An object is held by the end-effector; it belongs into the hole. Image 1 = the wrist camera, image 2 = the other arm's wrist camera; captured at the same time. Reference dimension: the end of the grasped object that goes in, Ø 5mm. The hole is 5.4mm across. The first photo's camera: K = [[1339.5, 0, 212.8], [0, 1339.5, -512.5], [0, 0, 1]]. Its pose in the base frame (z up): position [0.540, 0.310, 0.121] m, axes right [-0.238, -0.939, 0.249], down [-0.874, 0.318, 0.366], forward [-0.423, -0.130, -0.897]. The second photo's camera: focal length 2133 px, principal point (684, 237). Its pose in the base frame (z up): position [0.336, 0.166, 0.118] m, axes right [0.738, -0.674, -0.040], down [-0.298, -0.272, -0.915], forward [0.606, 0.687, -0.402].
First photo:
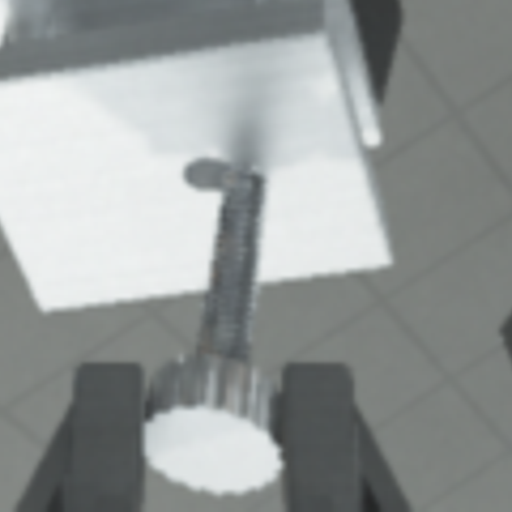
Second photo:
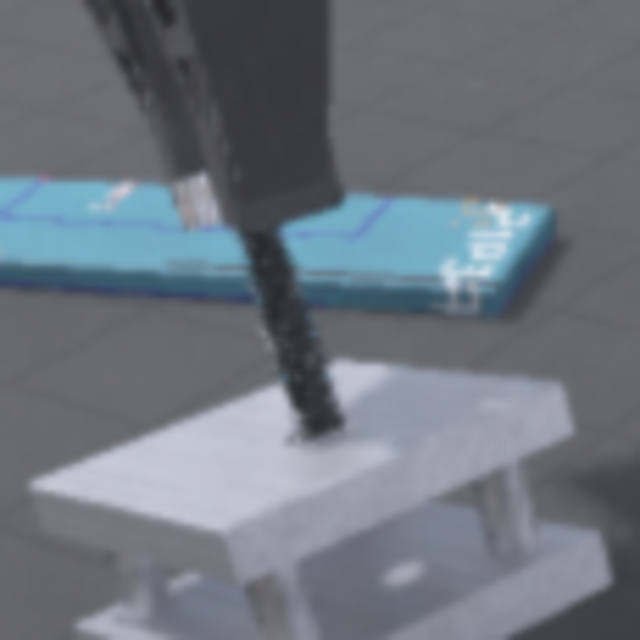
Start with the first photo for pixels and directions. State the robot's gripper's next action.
Tilt the object's rear end 7 degrees to the right, pivoting on its tip. Move the object 3.9 mm to the left. Then push it straight in.
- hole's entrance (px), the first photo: (207, 174)
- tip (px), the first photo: (246, 180)
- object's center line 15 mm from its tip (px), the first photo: (226, 329)
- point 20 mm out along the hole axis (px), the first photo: (201, 380)
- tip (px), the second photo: (324, 436)
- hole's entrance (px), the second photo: (314, 433)
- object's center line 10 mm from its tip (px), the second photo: (290, 329)
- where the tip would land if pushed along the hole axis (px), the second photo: (325, 441)
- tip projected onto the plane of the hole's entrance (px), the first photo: (246, 176)
